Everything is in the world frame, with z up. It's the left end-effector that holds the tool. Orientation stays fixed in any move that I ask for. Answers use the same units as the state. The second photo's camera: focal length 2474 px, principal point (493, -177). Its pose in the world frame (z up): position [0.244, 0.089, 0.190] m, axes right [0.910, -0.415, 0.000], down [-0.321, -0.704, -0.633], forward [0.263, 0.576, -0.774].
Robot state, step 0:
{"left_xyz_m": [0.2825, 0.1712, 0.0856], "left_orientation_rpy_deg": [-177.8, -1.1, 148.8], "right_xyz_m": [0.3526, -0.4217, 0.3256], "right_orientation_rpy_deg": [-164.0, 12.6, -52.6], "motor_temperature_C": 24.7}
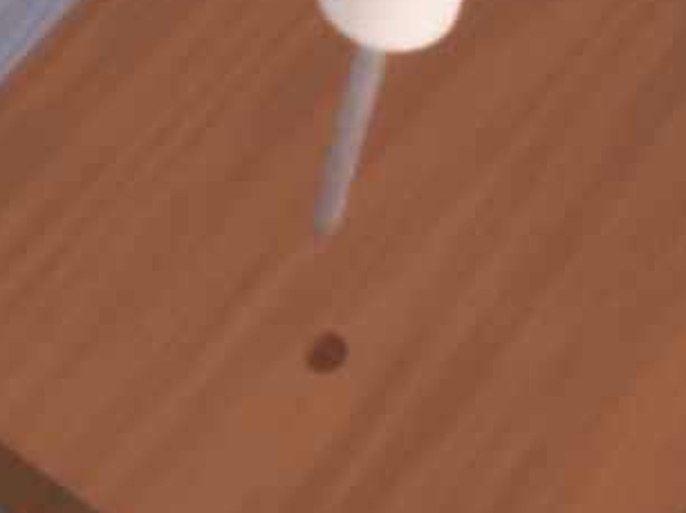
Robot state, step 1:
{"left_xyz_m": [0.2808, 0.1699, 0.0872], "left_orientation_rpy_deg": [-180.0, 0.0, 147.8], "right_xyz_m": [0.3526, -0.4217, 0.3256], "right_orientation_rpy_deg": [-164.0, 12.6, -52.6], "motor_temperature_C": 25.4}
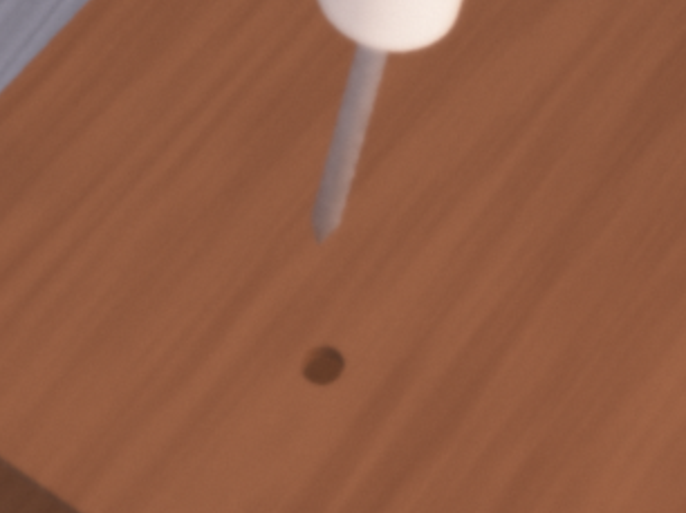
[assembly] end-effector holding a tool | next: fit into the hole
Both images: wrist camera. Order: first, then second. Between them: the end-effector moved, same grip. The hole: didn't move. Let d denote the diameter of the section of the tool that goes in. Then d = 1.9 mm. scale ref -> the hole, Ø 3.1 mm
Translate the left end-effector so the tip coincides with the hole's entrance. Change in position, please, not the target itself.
[-0.0013, -0.0022, -0.0132]
